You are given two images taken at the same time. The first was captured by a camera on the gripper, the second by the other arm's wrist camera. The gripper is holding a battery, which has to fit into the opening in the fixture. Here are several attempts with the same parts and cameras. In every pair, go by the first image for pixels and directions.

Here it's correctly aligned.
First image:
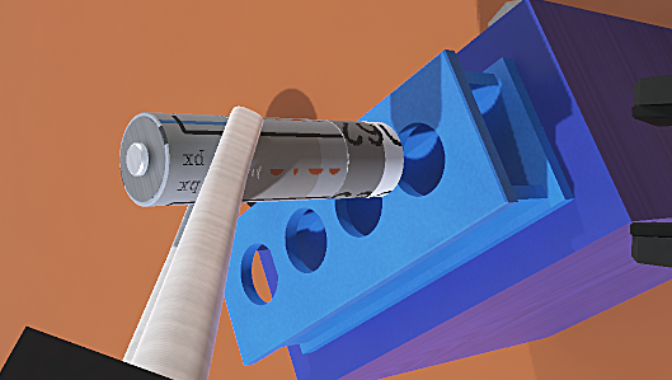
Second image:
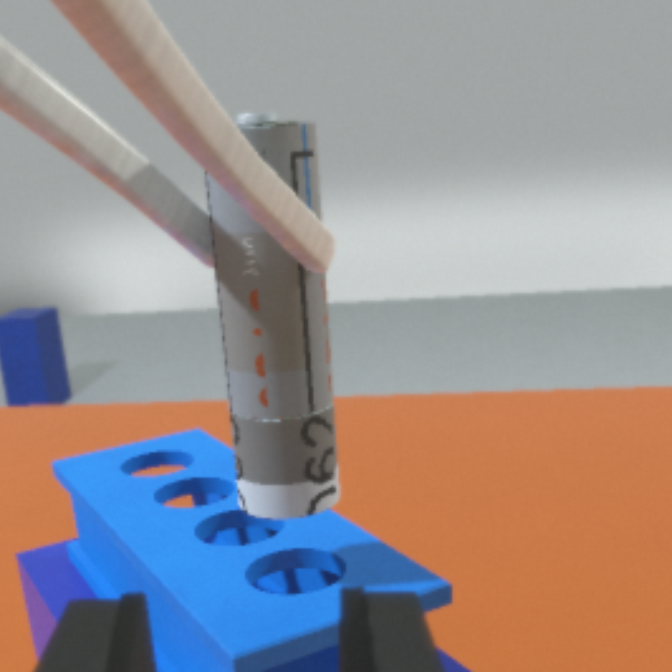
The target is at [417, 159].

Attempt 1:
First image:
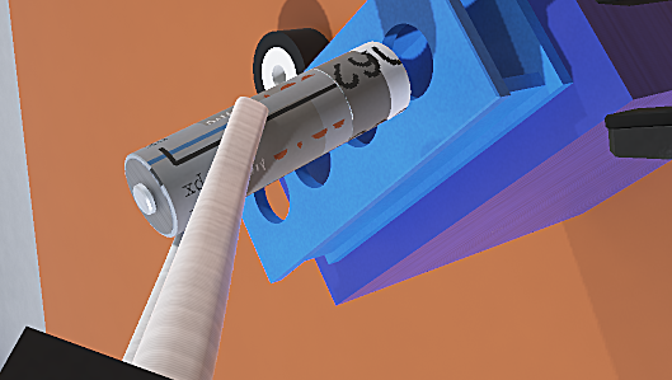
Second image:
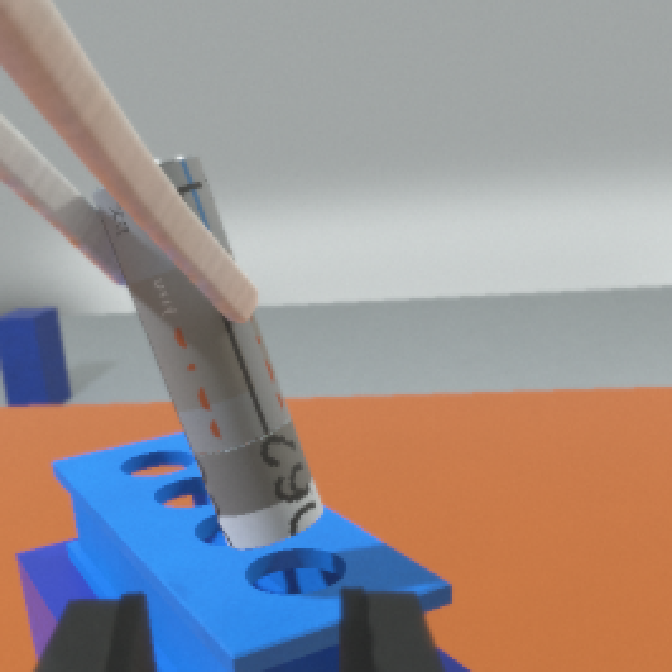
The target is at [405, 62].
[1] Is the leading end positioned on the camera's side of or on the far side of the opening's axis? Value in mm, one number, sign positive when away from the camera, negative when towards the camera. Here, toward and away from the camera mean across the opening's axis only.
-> -2.4

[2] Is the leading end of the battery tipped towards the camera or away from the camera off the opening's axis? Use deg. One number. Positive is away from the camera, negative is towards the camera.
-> -5

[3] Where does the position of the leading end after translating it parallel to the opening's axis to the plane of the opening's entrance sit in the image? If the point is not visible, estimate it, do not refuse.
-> [416, 72]

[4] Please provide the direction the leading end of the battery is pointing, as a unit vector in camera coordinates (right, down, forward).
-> [0.71, -0.41, 0.57]

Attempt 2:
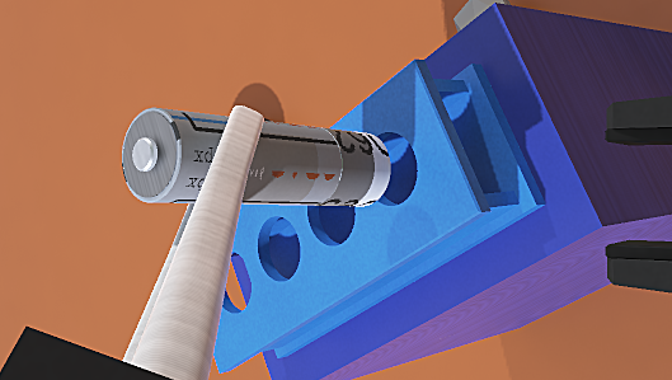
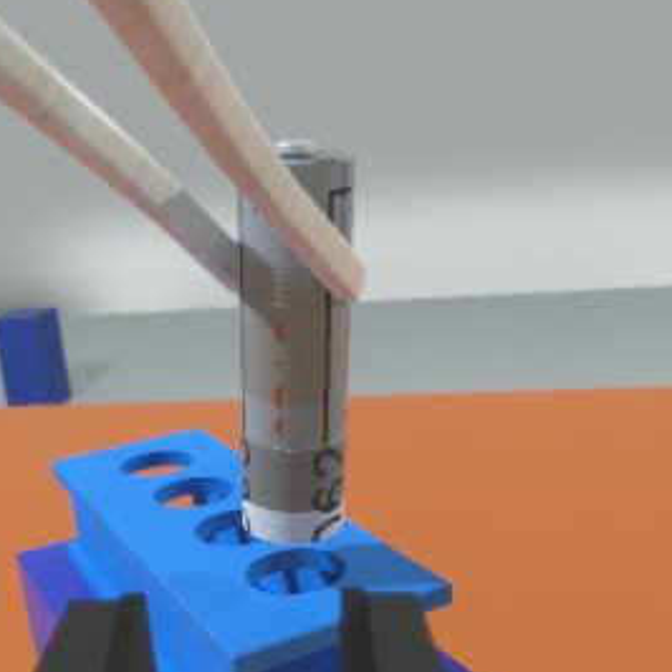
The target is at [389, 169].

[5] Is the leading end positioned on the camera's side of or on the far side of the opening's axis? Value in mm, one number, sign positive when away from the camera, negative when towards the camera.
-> -0.1

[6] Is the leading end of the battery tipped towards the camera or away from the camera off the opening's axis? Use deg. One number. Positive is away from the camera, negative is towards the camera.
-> 5

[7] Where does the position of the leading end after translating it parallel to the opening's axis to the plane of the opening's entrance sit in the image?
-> [389, 168]

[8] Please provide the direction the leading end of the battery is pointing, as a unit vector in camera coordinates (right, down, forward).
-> [0.60, 0.06, 0.79]

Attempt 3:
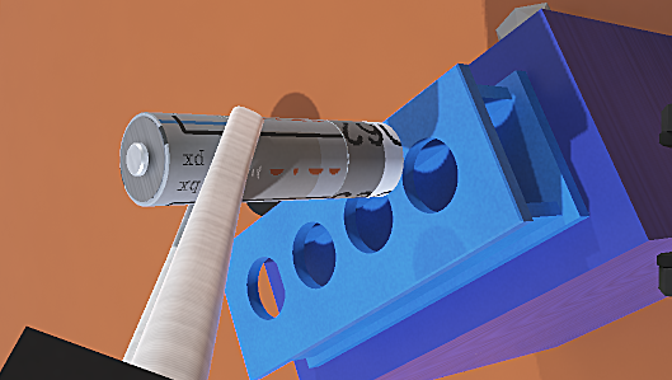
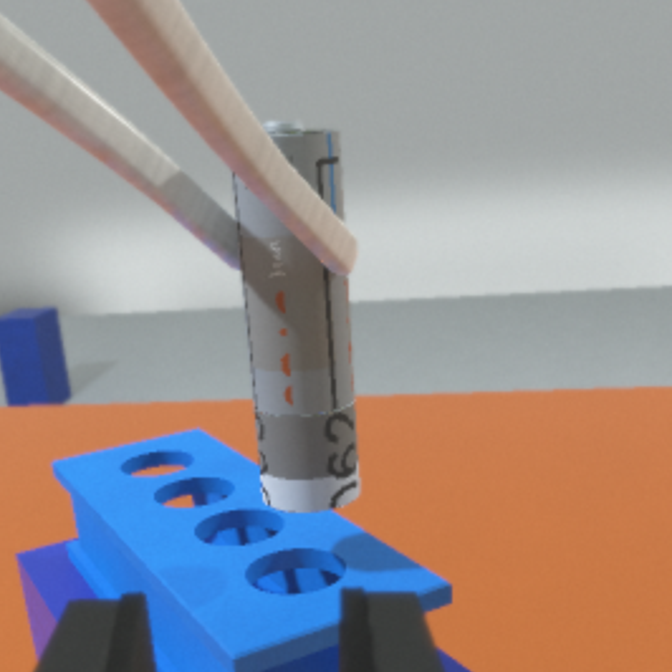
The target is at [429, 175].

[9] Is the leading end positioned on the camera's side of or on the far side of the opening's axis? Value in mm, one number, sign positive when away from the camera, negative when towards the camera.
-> 4.2

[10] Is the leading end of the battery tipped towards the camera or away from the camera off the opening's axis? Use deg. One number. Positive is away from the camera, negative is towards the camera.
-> 0

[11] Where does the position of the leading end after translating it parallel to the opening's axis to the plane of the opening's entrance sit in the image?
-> [413, 159]

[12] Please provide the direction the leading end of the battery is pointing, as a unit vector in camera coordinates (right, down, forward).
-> [0.69, 0.01, 0.72]

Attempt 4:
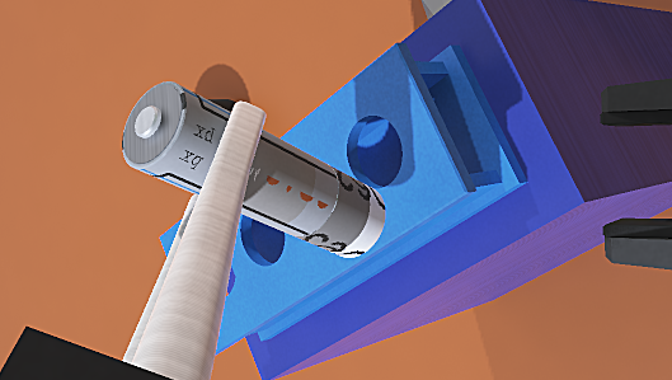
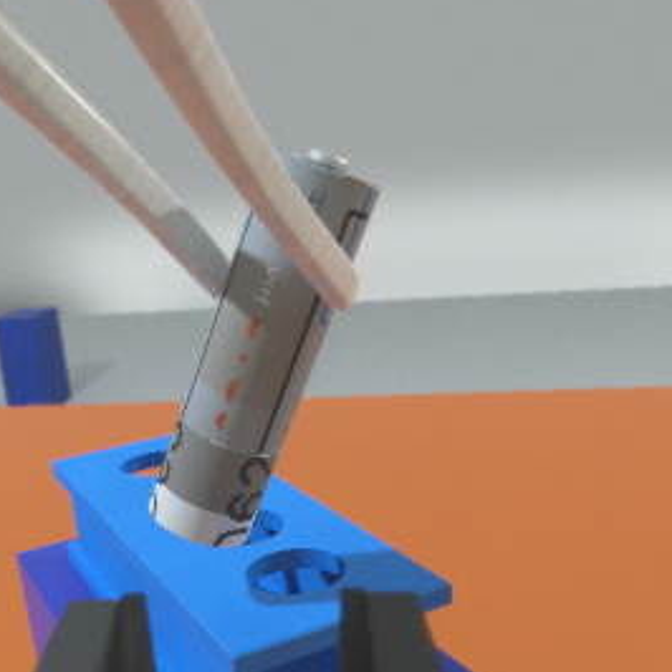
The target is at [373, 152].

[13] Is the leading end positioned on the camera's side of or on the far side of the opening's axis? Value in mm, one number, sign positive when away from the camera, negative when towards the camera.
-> -2.0

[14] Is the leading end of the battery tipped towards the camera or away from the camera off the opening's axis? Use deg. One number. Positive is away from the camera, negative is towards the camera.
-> 4

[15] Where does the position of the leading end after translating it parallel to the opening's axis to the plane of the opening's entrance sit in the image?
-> [390, 215]

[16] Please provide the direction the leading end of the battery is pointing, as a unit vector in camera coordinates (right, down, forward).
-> [0.58, 0.36, 0.73]

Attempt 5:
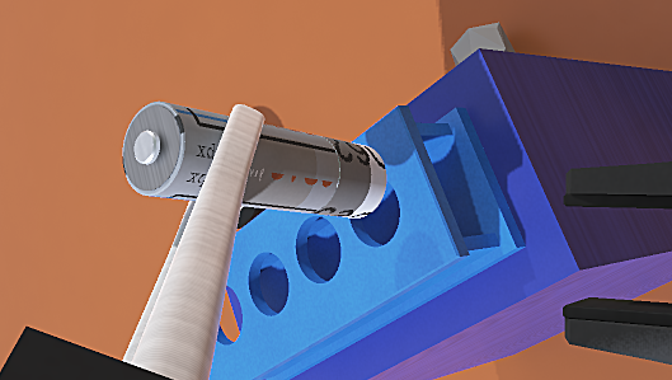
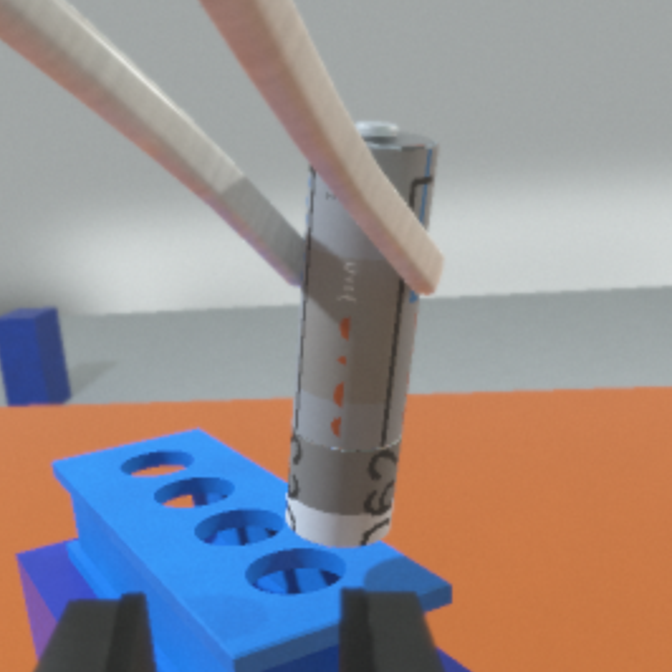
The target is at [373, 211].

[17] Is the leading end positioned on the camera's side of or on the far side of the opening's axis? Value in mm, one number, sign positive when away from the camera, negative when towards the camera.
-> -5.7

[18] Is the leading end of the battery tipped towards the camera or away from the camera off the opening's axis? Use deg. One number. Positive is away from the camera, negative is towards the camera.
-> 7

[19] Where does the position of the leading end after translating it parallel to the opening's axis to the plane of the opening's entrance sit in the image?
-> [391, 179]

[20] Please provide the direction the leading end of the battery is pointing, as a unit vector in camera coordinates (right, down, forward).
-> [0.58, 0.13, 0.80]
